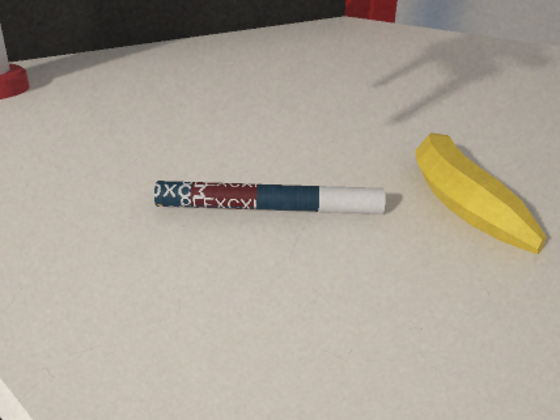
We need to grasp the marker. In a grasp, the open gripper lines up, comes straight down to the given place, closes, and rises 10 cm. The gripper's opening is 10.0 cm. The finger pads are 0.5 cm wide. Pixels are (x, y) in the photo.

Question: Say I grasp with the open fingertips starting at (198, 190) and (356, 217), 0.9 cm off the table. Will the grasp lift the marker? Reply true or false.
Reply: false
